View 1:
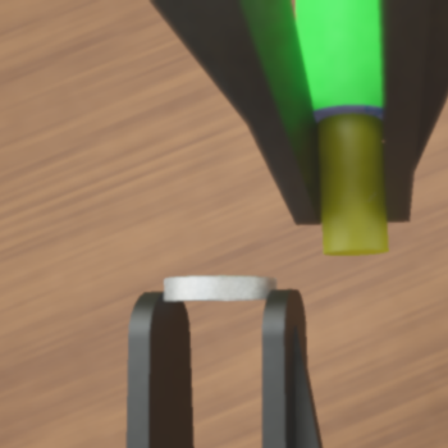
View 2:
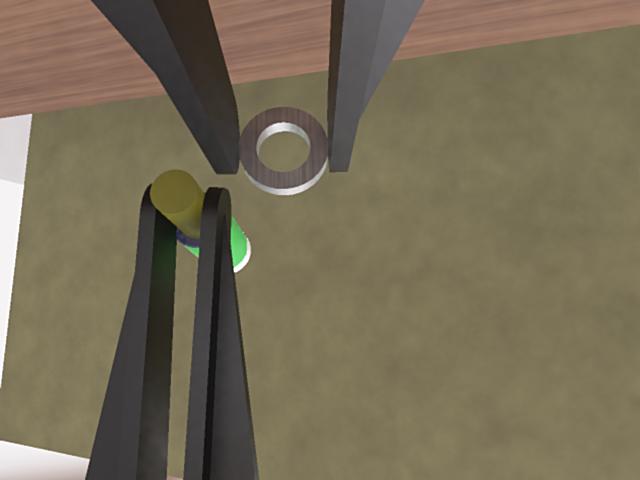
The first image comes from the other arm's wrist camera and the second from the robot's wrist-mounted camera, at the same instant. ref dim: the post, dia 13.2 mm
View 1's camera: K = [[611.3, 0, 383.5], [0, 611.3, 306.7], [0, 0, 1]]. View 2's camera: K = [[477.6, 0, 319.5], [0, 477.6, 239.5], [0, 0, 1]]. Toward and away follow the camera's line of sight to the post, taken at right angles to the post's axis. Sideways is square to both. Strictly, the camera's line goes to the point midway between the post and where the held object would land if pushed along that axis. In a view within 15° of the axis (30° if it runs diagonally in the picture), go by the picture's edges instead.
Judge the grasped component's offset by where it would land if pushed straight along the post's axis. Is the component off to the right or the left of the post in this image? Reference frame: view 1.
The left
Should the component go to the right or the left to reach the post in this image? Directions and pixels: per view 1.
The right
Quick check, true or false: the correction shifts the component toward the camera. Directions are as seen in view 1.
True
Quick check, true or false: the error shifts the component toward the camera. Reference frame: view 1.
False
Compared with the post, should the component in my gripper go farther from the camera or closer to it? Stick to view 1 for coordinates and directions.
It should go closer to the camera.
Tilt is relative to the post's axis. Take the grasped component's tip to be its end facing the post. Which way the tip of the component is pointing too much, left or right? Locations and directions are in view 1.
It points too much to the right.
